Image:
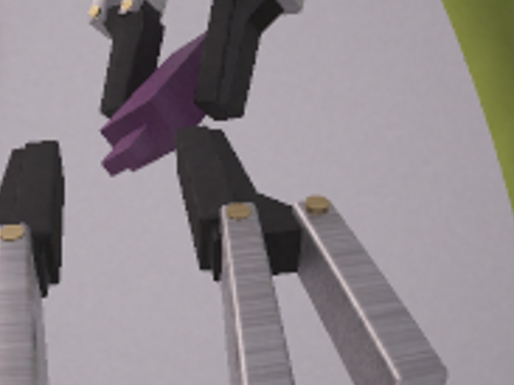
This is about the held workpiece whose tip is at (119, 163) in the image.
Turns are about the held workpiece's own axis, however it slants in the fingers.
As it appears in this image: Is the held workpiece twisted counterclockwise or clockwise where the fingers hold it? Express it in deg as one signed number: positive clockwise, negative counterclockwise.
-21
